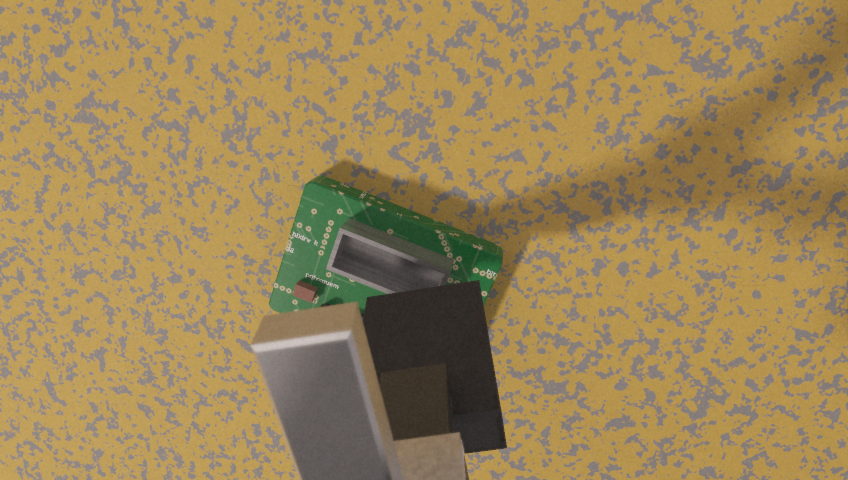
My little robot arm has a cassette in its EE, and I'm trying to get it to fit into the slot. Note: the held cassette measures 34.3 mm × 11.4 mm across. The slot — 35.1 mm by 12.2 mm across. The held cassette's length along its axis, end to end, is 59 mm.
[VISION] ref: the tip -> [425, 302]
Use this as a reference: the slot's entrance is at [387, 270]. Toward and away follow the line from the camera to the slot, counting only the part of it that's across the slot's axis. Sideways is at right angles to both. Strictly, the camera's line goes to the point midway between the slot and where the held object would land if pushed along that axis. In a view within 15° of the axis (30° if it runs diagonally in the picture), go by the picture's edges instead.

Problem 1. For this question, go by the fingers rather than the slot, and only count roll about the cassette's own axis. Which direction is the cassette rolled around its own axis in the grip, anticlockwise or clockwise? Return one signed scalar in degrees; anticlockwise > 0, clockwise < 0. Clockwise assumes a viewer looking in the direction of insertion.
0.0
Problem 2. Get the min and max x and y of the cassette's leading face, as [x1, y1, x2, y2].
[372, 282, 478, 321]
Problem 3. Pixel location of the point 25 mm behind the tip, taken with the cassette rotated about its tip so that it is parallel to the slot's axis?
[414, 339]
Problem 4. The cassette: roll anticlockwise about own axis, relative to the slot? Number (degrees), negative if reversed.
+29.8
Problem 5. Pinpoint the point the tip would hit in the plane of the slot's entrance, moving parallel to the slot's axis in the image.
[430, 289]
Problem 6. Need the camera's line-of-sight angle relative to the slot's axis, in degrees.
23.2°
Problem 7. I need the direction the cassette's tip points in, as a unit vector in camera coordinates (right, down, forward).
[0.00, -0.43, 0.90]
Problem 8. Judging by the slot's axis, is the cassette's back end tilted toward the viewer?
No
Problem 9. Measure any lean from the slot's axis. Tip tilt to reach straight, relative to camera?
4.7° away from the camera.
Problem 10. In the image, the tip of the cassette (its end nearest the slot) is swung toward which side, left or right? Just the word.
left
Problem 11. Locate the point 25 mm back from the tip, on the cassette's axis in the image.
[426, 350]
